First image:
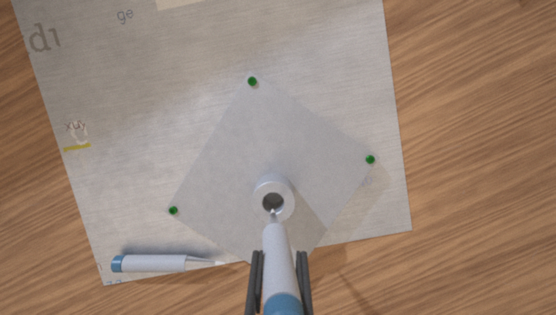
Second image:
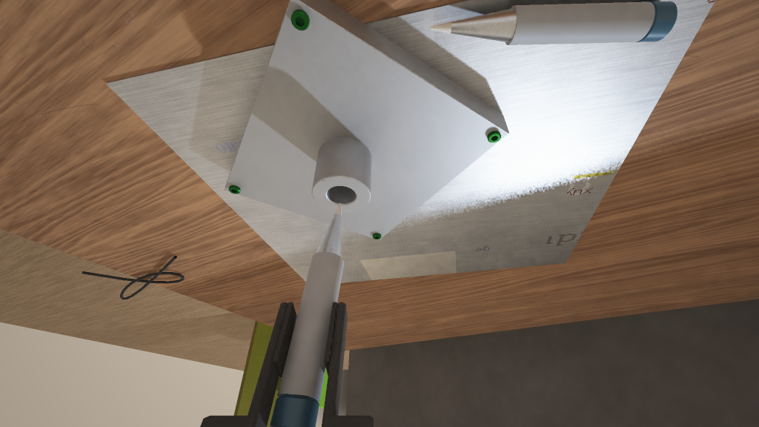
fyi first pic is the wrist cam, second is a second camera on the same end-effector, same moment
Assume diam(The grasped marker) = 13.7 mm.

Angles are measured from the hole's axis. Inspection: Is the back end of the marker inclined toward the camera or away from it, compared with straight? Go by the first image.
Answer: The back end is inclined 4° away from the camera.

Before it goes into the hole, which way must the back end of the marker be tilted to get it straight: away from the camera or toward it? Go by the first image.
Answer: The back end must be tilted 4° toward the camera.

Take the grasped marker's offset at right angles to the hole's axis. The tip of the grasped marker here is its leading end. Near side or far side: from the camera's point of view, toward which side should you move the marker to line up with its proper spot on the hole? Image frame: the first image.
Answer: Near side

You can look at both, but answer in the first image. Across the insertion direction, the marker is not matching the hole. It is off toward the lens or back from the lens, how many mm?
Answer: Back from the lens, 2.2 mm.

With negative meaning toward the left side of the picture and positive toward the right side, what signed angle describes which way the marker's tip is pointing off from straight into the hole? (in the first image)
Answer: -5°

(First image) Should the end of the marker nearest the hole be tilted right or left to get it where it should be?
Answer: right

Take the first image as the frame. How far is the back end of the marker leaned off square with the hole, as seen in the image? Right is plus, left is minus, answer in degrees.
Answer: 5°
